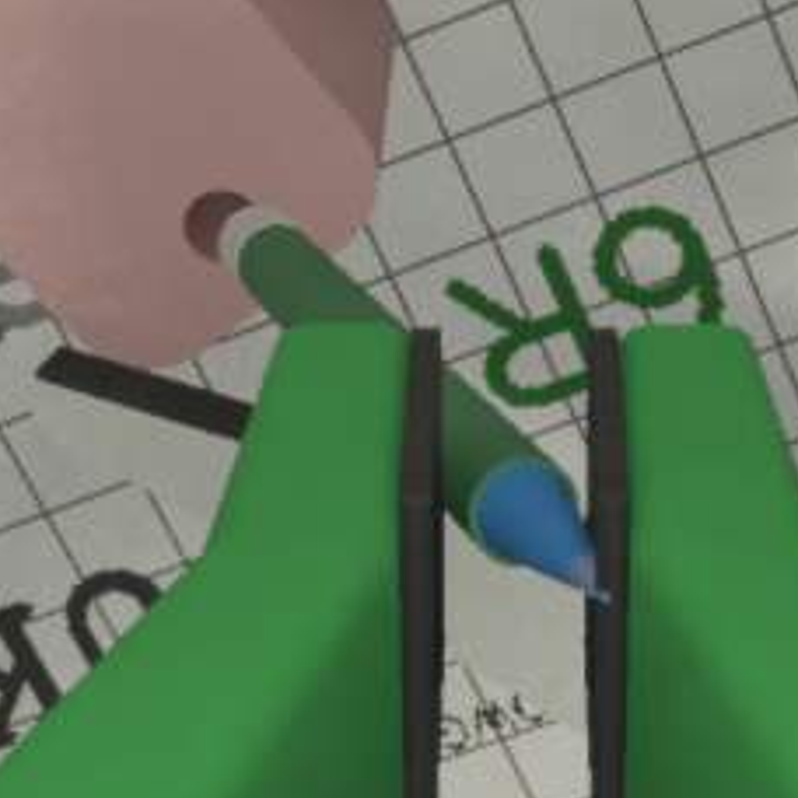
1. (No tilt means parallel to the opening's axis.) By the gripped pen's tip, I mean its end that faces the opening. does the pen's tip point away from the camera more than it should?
yes

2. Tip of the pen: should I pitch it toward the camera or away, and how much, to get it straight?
Toward, 16°

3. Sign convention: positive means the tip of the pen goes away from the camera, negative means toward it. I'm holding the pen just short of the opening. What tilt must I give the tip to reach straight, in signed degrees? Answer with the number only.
-16

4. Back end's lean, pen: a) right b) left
a

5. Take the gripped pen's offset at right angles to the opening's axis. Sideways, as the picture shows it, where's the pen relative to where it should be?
Too far right

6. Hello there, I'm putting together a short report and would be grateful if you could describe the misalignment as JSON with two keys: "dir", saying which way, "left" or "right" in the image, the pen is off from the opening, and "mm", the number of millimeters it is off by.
{"dir": "right", "mm": 3.2}

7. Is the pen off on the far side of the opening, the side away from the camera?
No

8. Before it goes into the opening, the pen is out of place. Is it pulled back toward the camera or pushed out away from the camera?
Pulled back

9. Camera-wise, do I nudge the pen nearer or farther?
farther
